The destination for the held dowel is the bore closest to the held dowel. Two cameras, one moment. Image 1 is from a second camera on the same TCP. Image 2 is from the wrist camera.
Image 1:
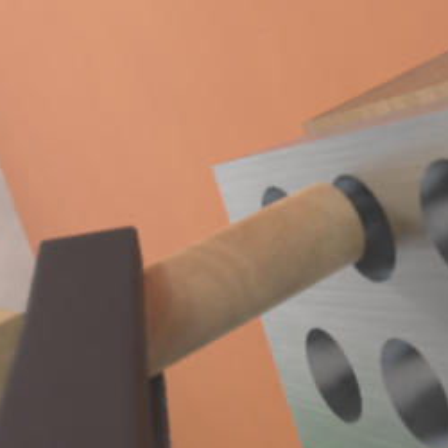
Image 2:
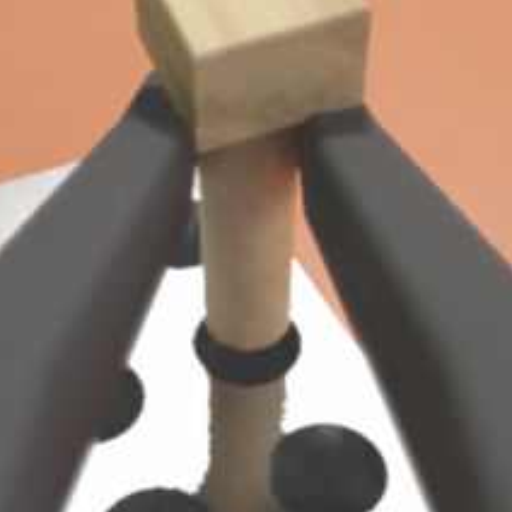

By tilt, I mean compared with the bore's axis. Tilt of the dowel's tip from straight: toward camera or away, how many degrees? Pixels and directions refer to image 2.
Away, 8°

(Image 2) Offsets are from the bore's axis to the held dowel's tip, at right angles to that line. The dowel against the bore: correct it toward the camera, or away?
toward the camera

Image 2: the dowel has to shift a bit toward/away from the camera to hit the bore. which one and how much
toward, 4.1 mm

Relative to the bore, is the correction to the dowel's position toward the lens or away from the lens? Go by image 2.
Toward the lens
